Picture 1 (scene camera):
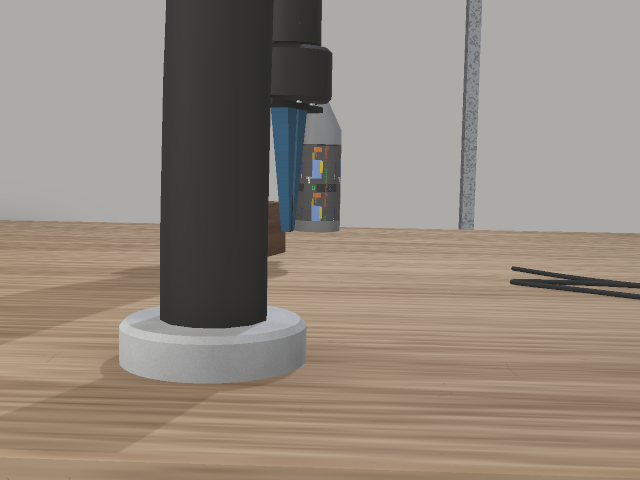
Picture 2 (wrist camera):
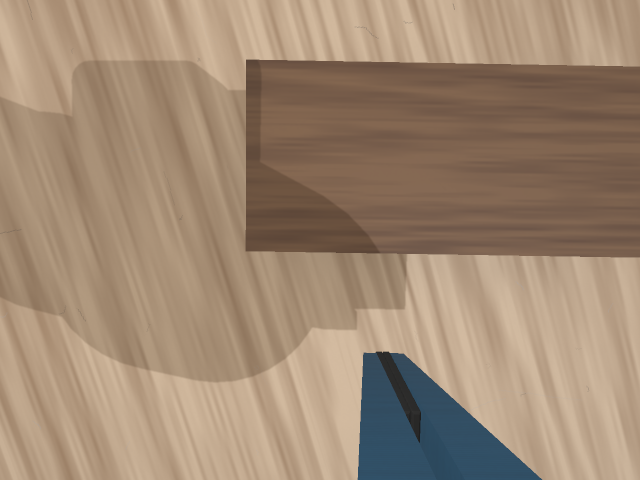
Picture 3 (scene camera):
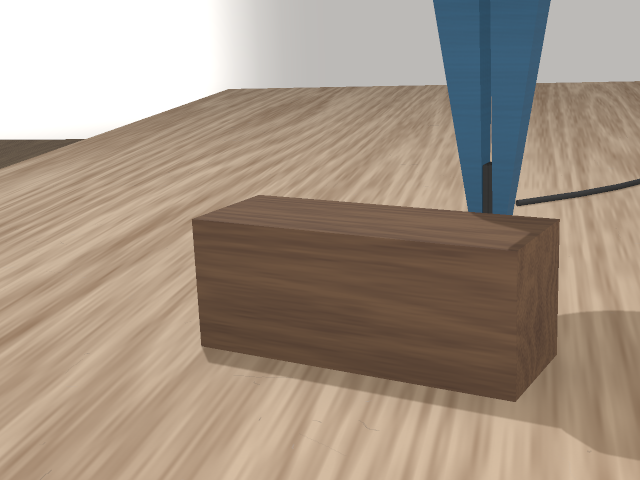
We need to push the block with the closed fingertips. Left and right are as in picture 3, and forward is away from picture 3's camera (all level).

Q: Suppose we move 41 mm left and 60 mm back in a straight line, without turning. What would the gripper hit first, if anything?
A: The block
